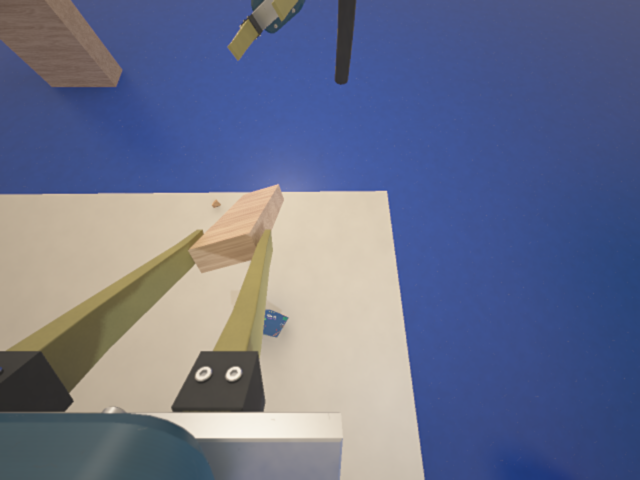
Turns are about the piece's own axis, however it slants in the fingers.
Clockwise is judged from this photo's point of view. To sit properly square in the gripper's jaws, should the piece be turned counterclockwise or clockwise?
clockwise
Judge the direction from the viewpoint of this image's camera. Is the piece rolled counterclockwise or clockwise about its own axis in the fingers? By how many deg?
counterclockwise, 16°
